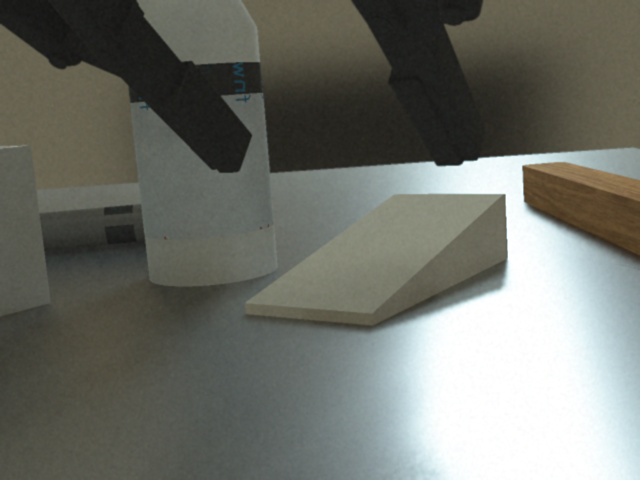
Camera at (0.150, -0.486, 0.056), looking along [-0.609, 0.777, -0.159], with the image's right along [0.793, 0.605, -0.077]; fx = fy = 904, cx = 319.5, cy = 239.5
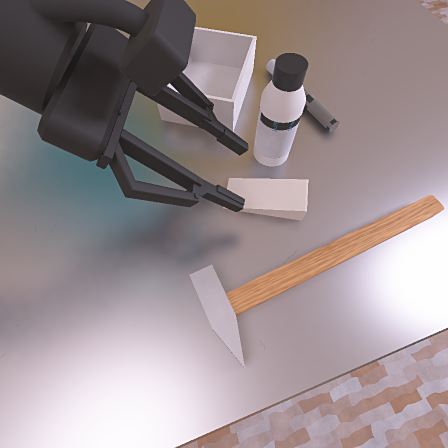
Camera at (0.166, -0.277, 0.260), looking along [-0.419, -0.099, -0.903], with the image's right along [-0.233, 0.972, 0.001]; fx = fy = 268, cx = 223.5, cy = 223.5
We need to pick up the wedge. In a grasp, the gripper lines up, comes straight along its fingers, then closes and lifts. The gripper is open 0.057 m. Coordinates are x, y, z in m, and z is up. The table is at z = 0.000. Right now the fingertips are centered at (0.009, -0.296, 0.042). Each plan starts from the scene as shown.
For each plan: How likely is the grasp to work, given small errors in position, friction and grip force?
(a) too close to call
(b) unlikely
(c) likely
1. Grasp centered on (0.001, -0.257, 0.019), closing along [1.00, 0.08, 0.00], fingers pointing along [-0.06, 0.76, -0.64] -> a
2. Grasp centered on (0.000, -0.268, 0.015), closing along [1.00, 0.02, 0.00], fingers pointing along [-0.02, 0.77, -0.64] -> b
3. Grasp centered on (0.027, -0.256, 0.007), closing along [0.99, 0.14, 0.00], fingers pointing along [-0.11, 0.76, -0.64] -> b
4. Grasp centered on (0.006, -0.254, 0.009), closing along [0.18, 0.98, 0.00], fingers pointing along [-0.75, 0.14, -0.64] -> b
